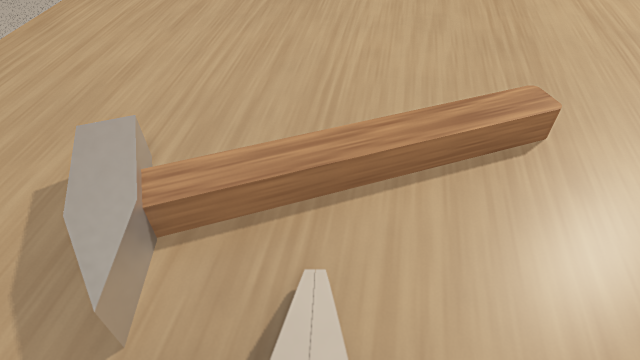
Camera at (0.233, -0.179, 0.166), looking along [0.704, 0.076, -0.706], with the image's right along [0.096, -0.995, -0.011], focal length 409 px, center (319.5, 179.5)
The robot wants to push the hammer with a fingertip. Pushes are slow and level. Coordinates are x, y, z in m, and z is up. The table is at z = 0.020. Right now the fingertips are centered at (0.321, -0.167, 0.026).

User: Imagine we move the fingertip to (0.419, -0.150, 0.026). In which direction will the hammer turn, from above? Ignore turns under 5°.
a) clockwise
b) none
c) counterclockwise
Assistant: c

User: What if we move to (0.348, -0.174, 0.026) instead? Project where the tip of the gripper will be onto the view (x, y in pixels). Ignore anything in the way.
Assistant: (335, 221)

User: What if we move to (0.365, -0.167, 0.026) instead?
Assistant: (323, 192)

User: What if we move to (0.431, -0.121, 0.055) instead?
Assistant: (249, 62)

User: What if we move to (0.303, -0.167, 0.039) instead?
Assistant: (309, 296)

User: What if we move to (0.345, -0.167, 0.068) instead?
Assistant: (319, 154)
